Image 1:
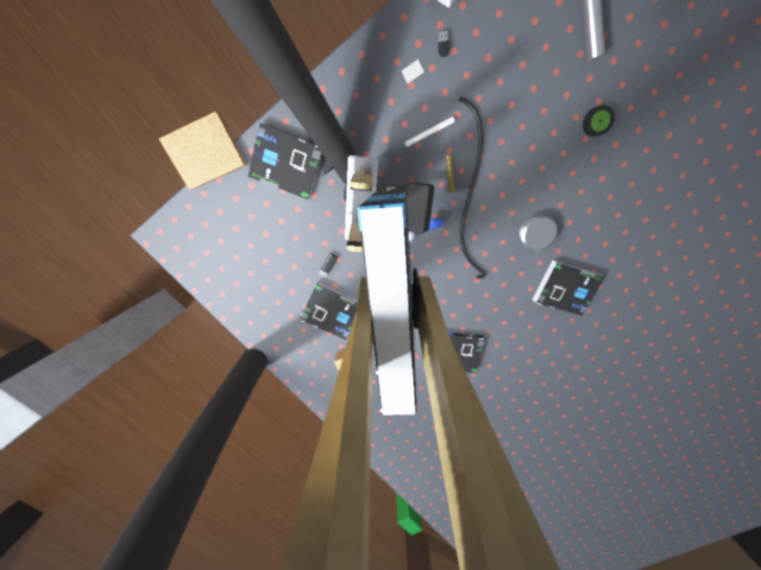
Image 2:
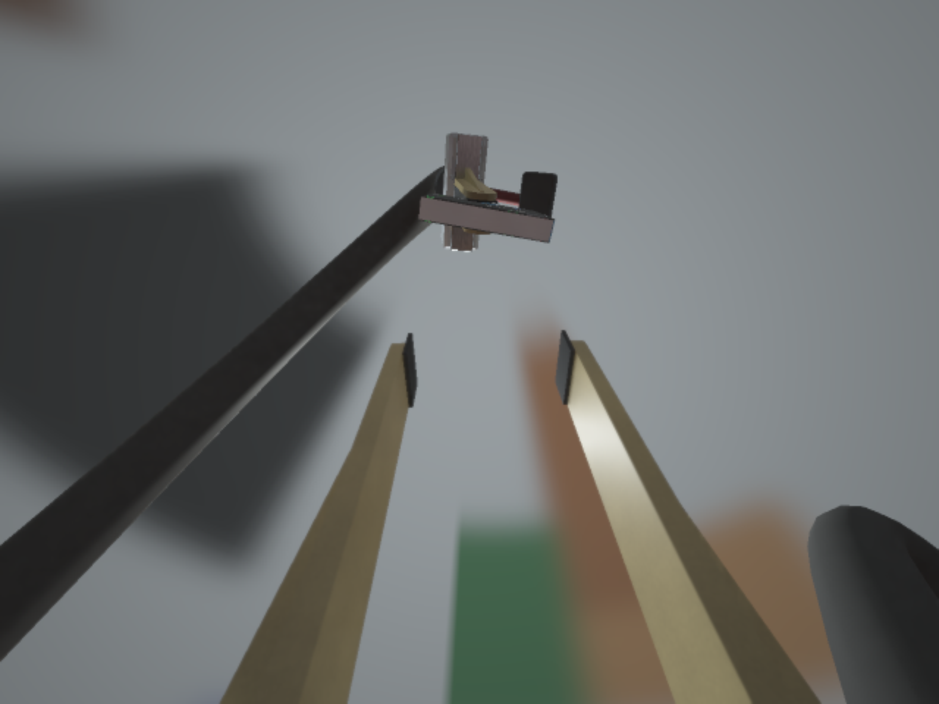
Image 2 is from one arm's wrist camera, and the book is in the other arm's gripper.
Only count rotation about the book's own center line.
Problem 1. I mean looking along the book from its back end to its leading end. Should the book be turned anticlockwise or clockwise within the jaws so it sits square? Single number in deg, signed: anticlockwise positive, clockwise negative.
-4
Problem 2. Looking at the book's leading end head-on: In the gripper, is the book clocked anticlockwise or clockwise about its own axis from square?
Clockwise
